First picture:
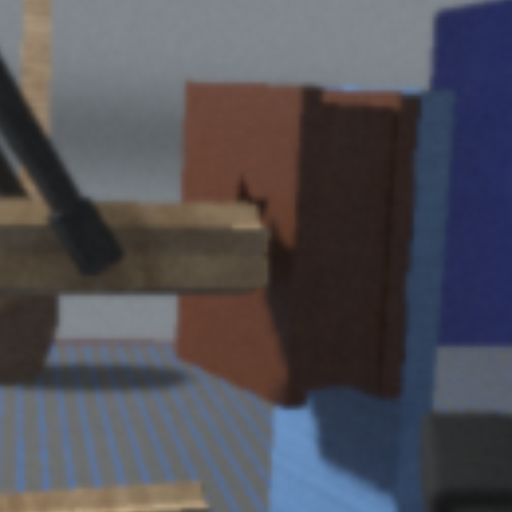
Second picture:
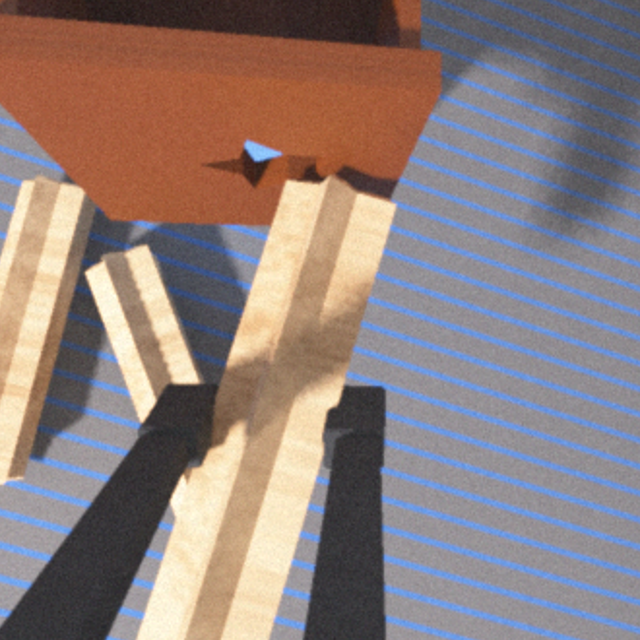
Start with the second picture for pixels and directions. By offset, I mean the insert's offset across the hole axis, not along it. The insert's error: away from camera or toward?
Away from the camera.
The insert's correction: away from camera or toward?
Toward the camera.
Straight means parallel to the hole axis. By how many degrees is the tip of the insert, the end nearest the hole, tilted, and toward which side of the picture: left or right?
16.0° to the right
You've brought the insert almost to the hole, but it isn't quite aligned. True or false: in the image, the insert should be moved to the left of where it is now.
True
